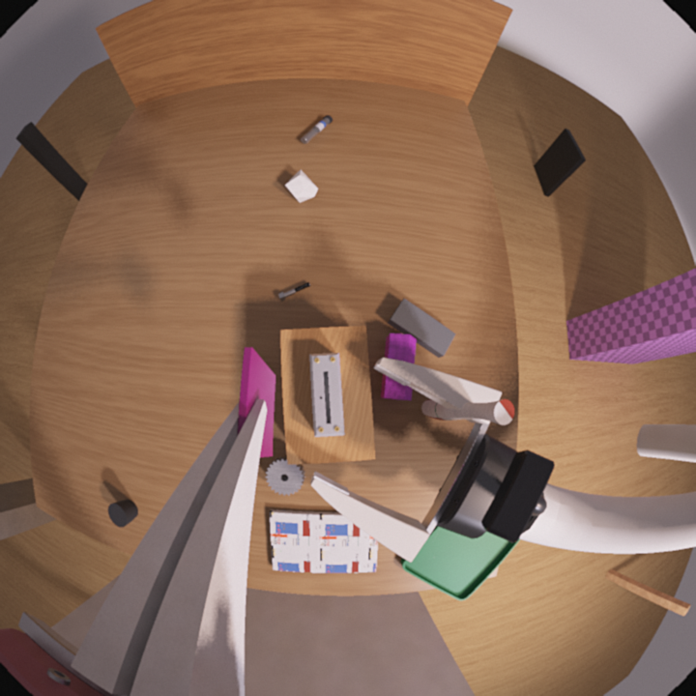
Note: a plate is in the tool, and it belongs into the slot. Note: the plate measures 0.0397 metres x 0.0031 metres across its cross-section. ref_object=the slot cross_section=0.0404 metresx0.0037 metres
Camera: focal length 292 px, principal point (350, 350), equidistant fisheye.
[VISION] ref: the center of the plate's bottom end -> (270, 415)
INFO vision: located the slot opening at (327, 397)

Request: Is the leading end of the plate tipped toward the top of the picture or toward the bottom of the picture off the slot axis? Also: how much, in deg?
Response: down, 10 deg

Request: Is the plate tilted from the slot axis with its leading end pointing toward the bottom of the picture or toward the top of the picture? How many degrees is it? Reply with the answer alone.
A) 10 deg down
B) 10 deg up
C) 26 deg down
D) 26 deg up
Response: A

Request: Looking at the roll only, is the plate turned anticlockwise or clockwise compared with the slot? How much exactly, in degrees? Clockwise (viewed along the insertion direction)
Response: clockwise, 4 deg

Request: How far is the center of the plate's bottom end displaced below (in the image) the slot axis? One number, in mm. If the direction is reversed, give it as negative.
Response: 9.4

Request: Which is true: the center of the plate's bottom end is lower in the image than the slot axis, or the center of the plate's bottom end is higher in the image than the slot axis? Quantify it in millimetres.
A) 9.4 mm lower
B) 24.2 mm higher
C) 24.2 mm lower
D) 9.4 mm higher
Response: A
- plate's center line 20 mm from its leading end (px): (259, 409)
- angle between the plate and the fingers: 48 deg
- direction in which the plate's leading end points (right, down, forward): [-0.04, 0.33, 0.94]

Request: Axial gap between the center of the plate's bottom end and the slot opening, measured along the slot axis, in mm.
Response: Hard to tell from nearly end-on: about 76 to 100 mm. A look from the side would help.
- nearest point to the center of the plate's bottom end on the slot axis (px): (326, 397)
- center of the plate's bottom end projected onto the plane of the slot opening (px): (291, 409)
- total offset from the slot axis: 28.9 mm
